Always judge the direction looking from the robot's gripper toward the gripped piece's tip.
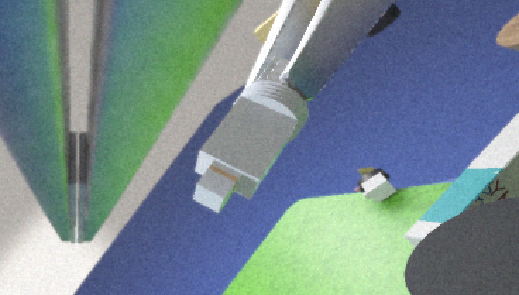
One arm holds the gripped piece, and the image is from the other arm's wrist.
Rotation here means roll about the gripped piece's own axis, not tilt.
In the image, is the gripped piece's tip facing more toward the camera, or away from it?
Toward

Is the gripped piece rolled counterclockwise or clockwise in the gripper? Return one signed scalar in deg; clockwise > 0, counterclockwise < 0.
30

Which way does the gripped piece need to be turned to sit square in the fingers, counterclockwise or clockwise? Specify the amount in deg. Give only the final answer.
Counterclockwise, 30°
